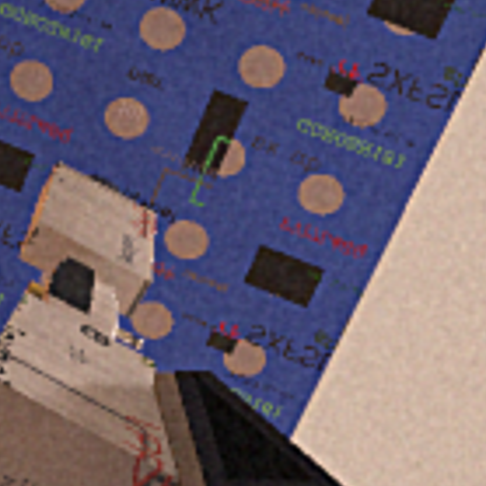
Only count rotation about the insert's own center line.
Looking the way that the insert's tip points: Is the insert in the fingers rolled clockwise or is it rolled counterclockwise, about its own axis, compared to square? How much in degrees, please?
27 deg clockwise
